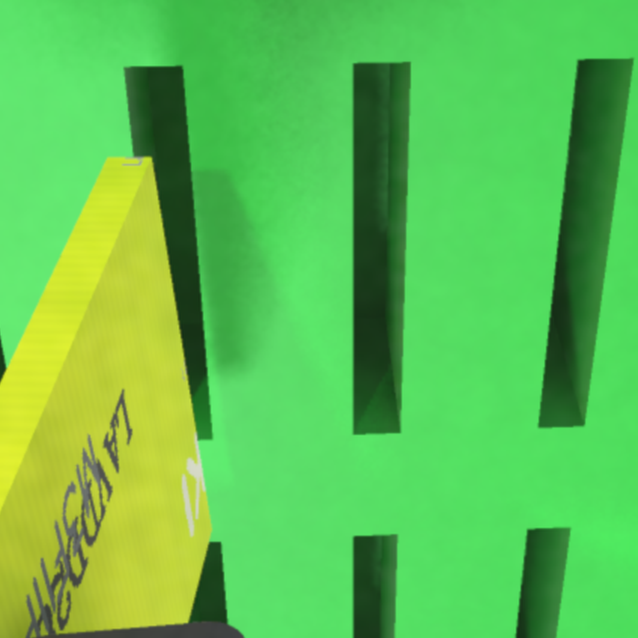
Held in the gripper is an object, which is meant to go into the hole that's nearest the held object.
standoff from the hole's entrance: 8 mm
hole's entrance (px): (172, 271)
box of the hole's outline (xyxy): [123, 65, 213, 441]
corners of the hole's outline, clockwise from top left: (123, 66), (182, 65), (213, 440), (164, 441)
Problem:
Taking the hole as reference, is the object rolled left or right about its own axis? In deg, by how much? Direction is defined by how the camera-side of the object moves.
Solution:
left, 3 degrees
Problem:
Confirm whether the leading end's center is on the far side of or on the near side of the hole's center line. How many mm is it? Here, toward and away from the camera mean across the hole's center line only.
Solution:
0 mm
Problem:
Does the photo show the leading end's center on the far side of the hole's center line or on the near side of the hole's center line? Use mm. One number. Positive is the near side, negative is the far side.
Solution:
0
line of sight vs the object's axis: 39 degrees
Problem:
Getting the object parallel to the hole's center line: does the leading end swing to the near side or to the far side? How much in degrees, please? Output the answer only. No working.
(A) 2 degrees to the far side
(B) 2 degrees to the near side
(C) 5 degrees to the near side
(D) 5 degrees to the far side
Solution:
A
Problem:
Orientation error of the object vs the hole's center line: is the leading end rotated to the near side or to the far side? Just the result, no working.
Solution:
near side
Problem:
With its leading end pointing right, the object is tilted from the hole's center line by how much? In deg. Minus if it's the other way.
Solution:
9
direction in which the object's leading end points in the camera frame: [0.08, -0.64, 0.76]
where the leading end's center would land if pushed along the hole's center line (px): (171, 275)
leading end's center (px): (165, 359)
